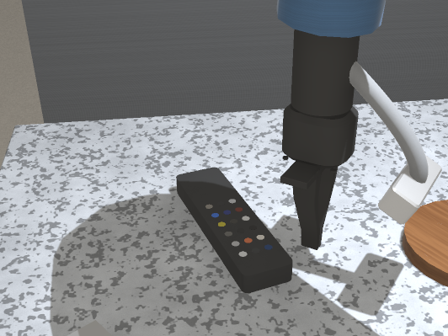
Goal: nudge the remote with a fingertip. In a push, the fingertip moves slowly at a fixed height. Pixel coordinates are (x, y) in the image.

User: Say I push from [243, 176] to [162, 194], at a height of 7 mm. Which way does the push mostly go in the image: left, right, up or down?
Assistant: left

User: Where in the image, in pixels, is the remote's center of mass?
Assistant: [228, 222]

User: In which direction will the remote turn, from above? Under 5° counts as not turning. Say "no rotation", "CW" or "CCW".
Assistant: CCW
